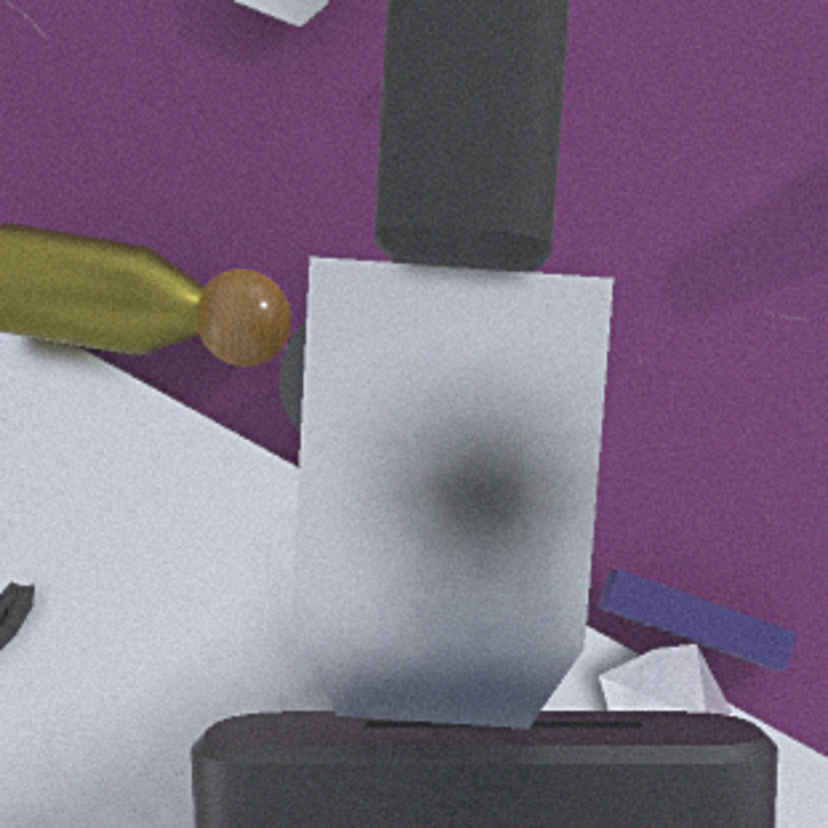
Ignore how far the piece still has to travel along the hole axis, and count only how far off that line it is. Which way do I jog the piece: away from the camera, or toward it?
away
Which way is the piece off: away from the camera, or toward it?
toward
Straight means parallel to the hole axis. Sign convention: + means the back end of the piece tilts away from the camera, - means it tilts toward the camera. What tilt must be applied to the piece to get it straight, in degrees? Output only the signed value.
-2
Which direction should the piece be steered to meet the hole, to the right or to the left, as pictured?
It should be steered to the right.
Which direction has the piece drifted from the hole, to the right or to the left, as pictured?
It has drifted to the left.
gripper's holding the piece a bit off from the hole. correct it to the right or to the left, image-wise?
to the right
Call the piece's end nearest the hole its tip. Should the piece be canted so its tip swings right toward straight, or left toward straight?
Right
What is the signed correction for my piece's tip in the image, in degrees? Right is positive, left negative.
4°
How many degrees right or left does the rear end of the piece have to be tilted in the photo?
4° left.
